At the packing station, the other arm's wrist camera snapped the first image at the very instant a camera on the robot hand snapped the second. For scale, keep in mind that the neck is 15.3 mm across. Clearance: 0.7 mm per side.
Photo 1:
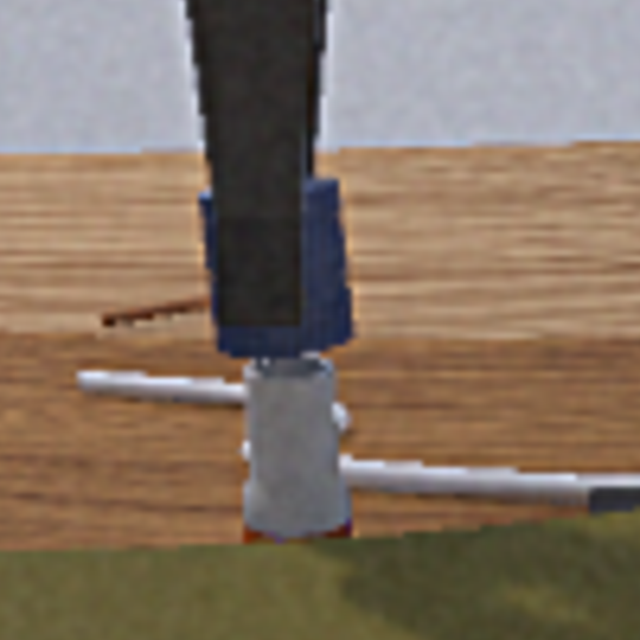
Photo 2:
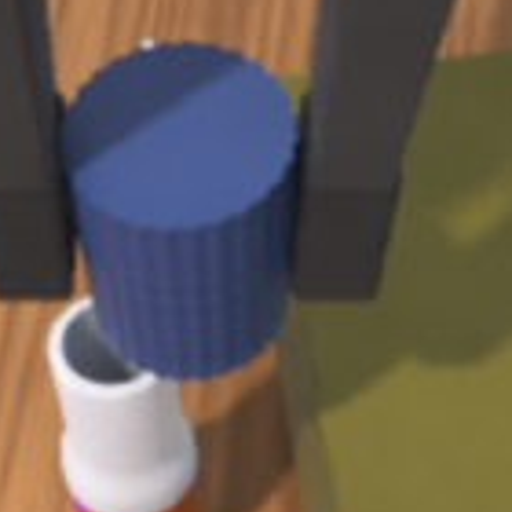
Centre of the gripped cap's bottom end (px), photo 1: (285, 341)
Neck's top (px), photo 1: (289, 366)
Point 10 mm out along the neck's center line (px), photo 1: (286, 309)
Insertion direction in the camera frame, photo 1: [0.04, 1.00, 0.03]
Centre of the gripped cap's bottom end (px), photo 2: (190, 297)
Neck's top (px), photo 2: (112, 341)
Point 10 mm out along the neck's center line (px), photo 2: (104, 285)
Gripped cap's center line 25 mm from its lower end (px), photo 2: (177, 133)
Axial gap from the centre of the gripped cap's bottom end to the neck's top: 7.2 mm
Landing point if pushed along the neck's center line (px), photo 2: (192, 337)
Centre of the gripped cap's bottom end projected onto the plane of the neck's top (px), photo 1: (287, 384)

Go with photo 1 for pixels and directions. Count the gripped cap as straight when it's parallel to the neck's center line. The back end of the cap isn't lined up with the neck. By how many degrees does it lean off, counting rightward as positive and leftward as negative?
-3°

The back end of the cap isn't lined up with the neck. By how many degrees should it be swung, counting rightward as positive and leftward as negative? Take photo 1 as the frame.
+3°

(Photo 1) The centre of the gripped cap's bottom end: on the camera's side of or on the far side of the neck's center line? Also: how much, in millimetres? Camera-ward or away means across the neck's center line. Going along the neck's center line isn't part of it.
Camera's side, 9.5 mm

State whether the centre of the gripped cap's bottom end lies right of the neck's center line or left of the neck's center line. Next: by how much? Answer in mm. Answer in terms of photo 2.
Right, 9.5 mm

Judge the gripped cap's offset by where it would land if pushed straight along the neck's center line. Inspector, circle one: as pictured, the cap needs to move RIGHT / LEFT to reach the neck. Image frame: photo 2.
Left
